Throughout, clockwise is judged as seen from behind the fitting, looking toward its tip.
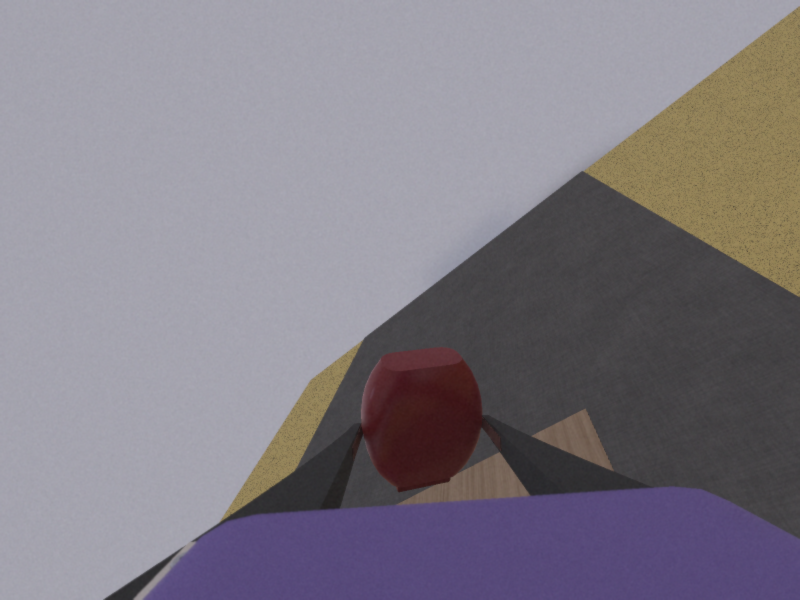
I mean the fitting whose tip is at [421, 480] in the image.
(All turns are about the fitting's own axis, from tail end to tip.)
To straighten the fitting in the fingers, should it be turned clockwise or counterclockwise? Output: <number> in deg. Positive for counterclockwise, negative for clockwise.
-12.6

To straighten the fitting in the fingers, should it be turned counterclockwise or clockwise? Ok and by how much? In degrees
12.6 deg clockwise
